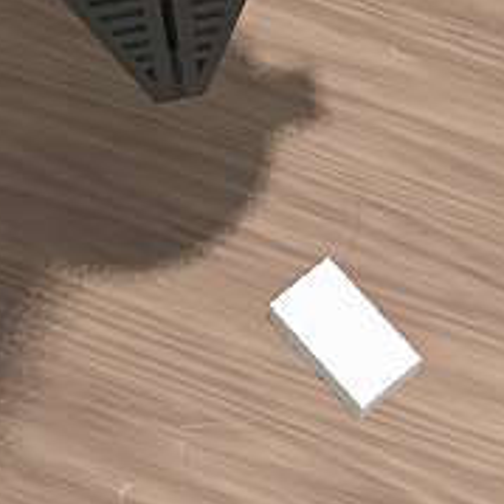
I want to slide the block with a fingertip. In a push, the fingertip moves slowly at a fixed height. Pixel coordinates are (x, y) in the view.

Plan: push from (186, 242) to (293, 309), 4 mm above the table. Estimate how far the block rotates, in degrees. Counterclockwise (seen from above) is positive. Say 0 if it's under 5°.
0
